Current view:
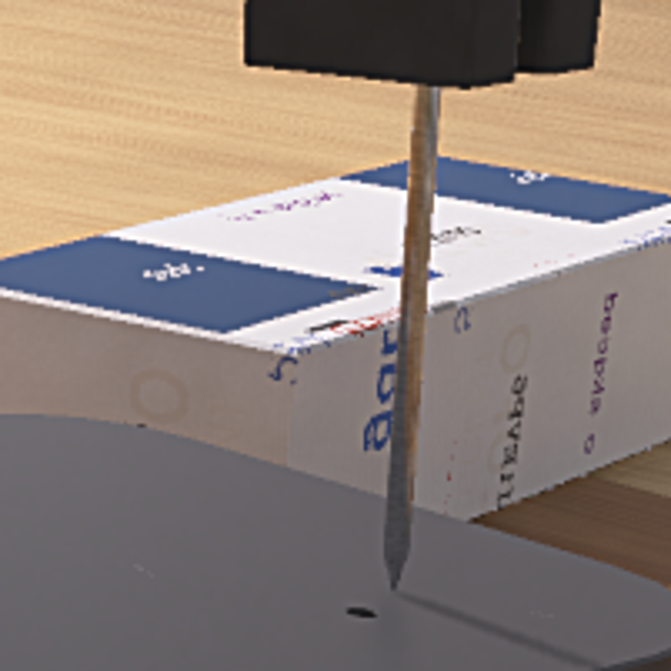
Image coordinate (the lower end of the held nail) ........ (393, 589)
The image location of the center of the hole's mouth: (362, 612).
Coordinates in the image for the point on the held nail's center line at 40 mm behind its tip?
(425, 121)
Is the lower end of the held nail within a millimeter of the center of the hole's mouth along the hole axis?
yes
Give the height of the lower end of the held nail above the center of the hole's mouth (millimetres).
0.2 mm
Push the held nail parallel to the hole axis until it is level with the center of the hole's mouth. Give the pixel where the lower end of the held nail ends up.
(393, 591)
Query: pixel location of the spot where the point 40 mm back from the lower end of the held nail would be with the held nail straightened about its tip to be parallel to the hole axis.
(450, 124)
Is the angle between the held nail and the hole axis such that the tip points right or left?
right
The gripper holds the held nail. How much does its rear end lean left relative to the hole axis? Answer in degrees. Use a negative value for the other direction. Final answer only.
3
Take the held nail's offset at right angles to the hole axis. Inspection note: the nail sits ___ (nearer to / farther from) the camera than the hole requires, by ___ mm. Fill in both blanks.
Farther from, 7.5 mm
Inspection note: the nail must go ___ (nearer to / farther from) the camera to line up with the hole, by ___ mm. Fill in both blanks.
Nearer to, 7.5 mm
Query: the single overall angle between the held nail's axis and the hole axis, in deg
3 deg
